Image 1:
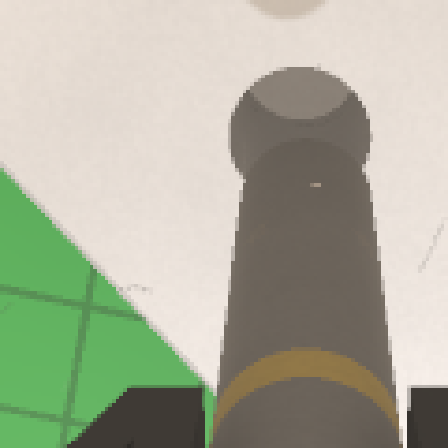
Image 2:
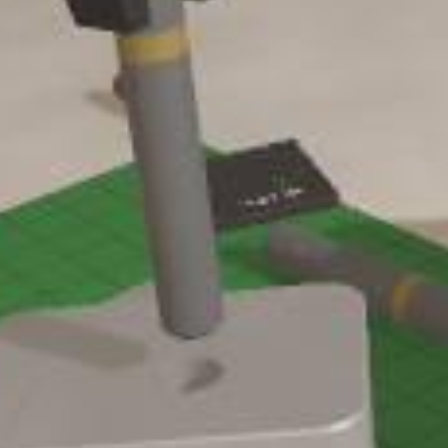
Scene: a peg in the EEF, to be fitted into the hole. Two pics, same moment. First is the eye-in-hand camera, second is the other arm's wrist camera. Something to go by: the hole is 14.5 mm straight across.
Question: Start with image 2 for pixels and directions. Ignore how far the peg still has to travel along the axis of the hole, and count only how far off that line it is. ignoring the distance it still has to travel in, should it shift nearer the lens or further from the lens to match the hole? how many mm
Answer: further from the lens, 2 mm

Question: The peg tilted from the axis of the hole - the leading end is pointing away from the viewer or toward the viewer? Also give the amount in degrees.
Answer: 0.1 degrees toward

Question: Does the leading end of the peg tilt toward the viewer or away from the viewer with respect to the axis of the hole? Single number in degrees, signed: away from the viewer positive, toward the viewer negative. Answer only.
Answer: -0.1

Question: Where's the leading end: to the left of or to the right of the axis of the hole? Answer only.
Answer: Right

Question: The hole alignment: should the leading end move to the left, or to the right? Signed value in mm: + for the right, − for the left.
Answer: -3
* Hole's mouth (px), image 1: (299, 137)
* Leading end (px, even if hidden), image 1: (306, 199)
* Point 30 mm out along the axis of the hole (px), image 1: (298, 228)
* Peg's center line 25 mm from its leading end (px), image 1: (306, 287)
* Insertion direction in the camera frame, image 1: [0.00, -0.44, 0.90]
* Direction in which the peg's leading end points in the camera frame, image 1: [0.00, -0.44, 0.90]
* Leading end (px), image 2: (193, 327)
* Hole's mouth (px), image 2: (187, 374)
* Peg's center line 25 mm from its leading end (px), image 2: (176, 208)
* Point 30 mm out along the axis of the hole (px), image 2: (167, 237)
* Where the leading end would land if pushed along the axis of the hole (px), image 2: (200, 376)
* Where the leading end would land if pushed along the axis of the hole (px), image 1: (306, 167)
